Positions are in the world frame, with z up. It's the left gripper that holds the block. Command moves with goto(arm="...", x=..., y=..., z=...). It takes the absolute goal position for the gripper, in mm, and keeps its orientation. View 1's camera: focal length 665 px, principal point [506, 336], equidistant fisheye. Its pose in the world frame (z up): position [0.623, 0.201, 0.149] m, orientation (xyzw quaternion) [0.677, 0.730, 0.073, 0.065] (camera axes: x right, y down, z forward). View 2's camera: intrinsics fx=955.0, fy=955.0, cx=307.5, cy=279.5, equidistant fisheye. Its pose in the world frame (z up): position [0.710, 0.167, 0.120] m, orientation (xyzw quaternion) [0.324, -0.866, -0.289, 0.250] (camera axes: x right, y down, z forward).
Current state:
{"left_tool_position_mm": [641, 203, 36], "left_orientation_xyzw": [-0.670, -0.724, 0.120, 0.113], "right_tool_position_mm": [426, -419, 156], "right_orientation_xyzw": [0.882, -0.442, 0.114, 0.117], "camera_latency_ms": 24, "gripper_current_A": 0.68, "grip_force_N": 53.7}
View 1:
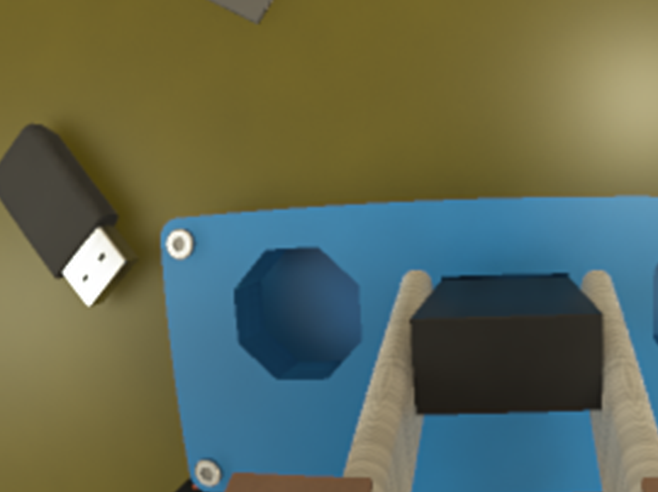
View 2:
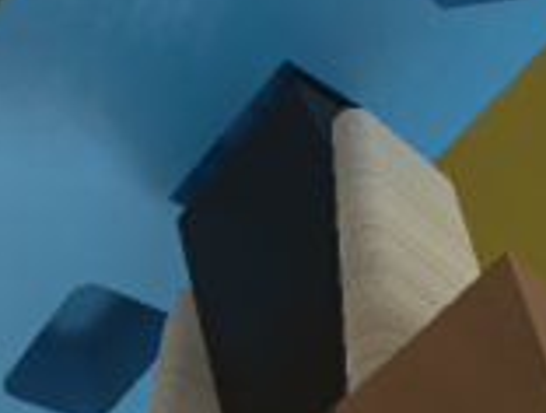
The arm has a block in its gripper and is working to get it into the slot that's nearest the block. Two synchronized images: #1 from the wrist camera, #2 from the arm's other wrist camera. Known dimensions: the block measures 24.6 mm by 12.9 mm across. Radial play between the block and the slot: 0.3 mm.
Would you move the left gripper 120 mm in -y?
goto(arm="left", x=641, y=83, z=36)
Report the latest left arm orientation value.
[-0.670, -0.724, 0.120, 0.113]
